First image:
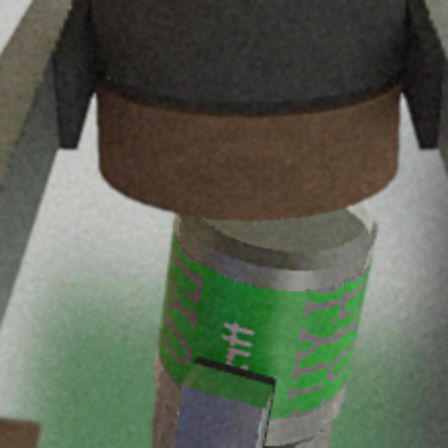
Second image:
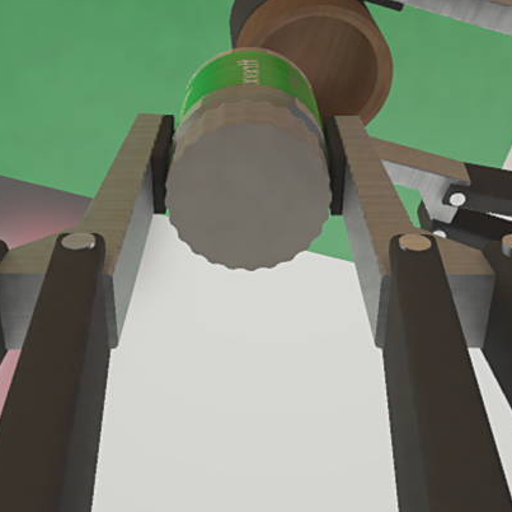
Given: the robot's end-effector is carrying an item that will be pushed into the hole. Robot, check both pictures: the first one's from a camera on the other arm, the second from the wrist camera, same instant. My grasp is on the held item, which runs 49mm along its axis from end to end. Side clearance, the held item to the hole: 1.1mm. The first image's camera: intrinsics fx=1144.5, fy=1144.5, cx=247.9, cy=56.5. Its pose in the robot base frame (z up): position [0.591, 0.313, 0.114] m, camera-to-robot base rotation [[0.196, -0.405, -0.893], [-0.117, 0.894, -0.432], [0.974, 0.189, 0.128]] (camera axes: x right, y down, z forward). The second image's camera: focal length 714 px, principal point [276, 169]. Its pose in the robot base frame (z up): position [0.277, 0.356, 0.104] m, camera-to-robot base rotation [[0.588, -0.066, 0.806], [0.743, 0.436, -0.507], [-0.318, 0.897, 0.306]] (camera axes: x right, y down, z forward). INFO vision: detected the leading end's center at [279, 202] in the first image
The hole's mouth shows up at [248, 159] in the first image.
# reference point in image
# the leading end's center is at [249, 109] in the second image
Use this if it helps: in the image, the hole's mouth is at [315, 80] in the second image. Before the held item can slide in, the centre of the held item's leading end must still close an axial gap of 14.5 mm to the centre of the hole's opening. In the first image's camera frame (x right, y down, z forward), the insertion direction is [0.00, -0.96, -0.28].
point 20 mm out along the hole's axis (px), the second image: [328, 118]
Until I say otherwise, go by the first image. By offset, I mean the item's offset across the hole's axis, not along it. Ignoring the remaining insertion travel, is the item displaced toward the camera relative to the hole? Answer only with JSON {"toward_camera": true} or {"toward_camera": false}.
{"toward_camera": false}
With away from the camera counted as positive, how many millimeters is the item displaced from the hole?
18.4 mm
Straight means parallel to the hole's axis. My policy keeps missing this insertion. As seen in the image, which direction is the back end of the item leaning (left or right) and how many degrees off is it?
Left, 7.9 degrees
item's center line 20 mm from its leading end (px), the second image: [249, 140]
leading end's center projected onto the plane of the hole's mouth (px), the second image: [245, 82]
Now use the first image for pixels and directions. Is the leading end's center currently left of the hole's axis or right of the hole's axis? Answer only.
right
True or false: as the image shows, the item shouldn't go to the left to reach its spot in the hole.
False
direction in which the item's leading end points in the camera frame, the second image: [-0.03, -0.42, 0.91]
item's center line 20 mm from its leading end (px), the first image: [261, 305]
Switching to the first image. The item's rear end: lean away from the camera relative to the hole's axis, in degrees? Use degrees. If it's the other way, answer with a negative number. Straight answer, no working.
6.7
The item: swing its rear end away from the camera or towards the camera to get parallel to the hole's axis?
towards
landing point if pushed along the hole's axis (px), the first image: [279, 116]
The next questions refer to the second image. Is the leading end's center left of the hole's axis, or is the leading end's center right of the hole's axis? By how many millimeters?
18.5 mm left
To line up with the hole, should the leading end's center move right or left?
right
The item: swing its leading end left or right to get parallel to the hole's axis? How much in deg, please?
2.1° left
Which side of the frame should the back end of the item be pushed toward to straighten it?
Right
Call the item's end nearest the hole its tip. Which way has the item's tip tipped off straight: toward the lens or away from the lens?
Away from the lens, by 10.1°.
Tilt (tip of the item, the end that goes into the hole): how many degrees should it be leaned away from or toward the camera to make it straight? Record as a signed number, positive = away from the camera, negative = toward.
-10.1°
